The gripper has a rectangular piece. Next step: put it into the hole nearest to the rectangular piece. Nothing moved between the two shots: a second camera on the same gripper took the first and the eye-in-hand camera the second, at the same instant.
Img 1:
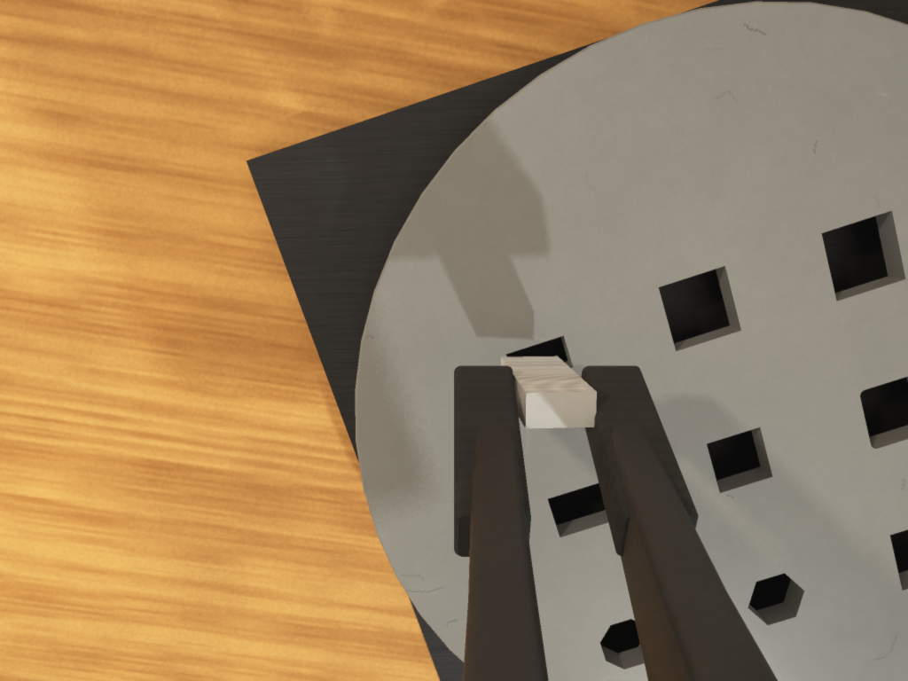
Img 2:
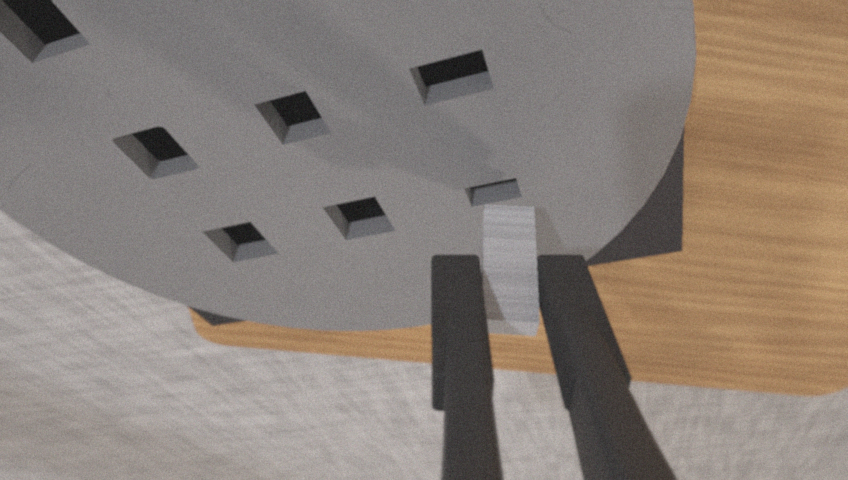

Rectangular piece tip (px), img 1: (529, 370)
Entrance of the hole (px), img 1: (539, 360)
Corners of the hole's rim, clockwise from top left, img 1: (505, 354), (563, 335), (573, 367), (515, 385)
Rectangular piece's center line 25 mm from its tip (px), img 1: (558, 406)
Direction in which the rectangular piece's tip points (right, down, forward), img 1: [-0.07, -0.17, 0.98]
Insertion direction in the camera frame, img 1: [-0.02, -0.19, 0.98]
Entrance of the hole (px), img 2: (493, 192)
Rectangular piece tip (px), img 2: (507, 213)
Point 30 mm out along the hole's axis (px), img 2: (500, 311)
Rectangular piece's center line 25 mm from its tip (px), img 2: (509, 317)
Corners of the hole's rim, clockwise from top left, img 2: (463, 188), (516, 177), (522, 197), (471, 206)
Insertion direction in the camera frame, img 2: [0.02, -0.79, 0.61]
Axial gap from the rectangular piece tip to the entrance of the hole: 6.4 mm
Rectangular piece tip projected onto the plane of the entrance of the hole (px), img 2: (506, 191)
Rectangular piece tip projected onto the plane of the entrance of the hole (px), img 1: (525, 363)
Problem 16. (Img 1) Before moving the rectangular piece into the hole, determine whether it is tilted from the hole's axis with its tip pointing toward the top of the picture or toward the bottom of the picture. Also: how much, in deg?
Down, 1 deg
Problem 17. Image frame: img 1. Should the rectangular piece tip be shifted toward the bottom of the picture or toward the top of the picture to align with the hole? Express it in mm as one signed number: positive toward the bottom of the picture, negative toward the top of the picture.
-0.5
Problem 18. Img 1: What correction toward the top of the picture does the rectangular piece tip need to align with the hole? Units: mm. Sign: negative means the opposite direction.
0.5
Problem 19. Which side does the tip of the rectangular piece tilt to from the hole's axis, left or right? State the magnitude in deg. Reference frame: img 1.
Left, 3 deg
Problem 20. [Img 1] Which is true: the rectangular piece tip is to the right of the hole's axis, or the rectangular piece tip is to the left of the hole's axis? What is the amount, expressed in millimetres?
Left, 2.8 mm
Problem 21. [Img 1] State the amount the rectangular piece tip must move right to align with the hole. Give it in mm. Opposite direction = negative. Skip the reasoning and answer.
2.8
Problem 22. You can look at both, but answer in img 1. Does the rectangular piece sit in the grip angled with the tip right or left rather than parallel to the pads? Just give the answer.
Left
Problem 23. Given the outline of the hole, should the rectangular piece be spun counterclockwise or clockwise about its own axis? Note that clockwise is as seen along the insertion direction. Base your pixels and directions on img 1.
Counterclockwise
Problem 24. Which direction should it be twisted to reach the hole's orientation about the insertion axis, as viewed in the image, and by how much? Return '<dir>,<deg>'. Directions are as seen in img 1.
counterclockwise,18
